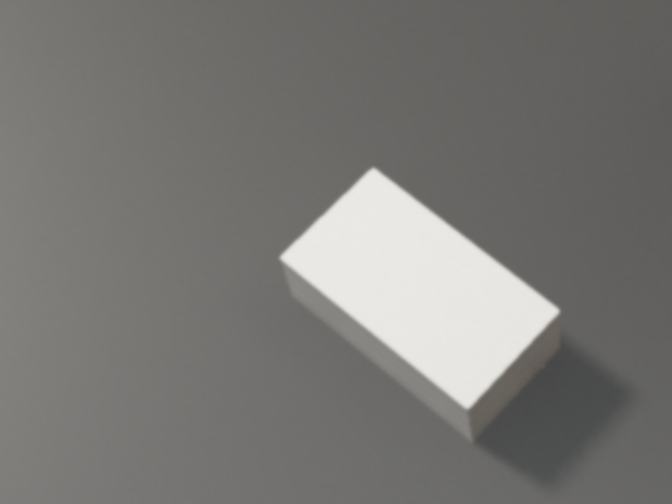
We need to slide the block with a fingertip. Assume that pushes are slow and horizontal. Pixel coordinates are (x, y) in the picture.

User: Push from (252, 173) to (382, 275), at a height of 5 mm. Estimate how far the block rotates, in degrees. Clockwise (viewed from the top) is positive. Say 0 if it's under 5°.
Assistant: 0
